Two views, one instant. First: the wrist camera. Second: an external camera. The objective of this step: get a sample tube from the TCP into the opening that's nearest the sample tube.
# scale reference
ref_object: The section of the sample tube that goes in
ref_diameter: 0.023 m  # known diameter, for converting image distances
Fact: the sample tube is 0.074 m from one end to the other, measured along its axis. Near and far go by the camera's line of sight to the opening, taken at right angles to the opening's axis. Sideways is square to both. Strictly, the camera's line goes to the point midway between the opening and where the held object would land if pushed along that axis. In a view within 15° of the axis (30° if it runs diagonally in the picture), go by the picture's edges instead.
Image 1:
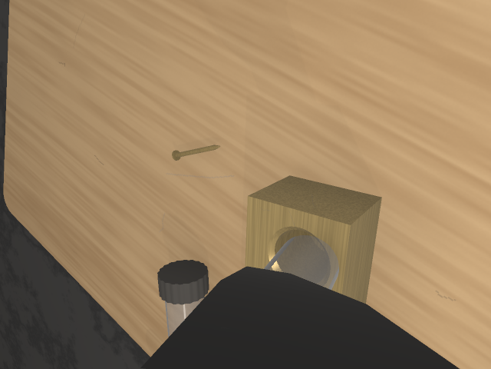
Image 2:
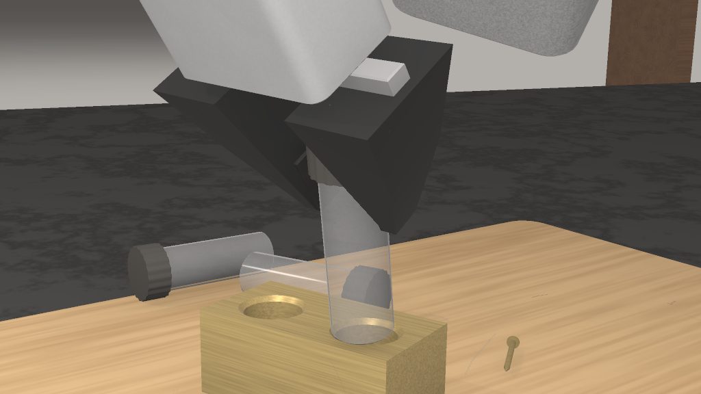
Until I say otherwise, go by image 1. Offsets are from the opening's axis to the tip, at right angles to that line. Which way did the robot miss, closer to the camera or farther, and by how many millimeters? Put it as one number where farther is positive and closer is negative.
-5.8 mm
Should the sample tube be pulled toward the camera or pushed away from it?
pushed
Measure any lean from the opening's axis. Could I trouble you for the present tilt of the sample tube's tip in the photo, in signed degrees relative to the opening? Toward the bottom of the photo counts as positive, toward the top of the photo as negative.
-8°
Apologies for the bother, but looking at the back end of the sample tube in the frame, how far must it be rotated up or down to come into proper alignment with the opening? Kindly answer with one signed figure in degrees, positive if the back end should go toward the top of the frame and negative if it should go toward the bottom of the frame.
+8°
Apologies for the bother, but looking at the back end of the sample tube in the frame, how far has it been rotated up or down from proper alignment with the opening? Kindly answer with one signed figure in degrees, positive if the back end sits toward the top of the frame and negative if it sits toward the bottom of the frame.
-8°
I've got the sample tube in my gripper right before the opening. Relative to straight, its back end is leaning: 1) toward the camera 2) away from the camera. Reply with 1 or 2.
1
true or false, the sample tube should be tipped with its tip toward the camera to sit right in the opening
true
